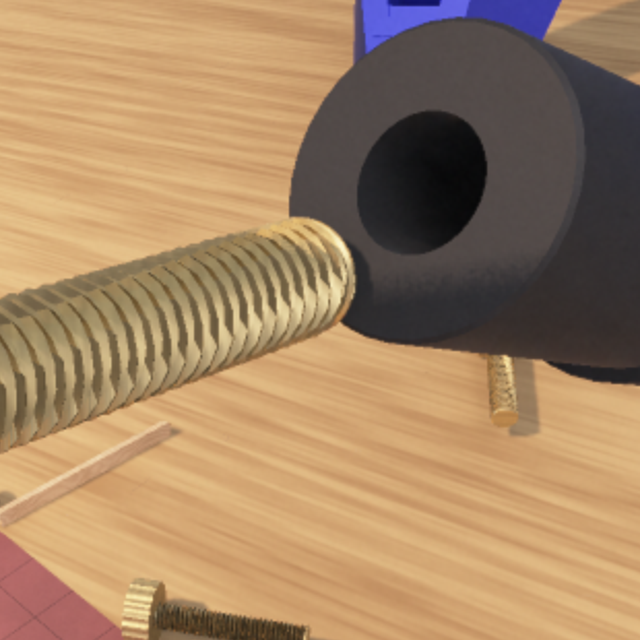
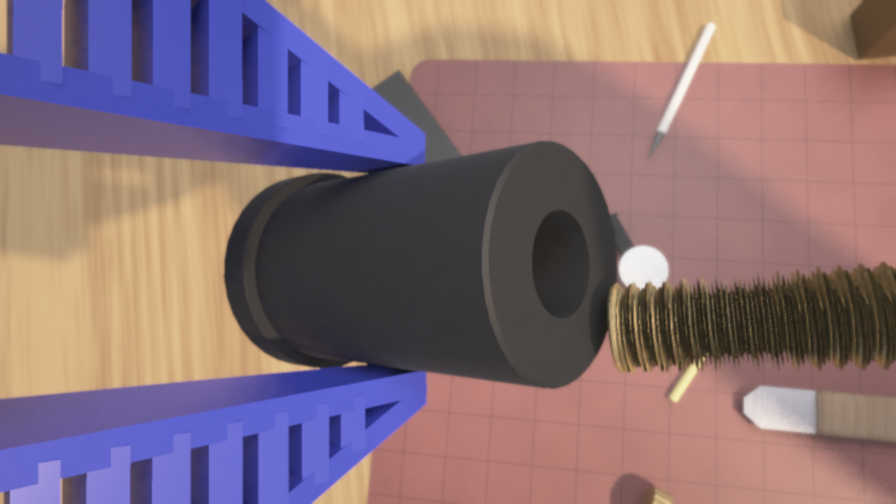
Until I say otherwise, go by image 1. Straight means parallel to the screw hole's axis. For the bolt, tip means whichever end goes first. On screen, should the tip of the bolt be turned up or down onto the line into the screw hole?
down
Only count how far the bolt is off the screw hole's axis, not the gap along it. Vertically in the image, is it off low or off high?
Low
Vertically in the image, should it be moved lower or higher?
Higher
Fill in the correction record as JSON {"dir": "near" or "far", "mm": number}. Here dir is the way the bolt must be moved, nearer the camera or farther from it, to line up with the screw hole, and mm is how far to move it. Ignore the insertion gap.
{"dir": "near", "mm": 6.8}
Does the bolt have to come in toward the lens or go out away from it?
in
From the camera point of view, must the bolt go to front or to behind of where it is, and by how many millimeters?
To front, 6.8 mm
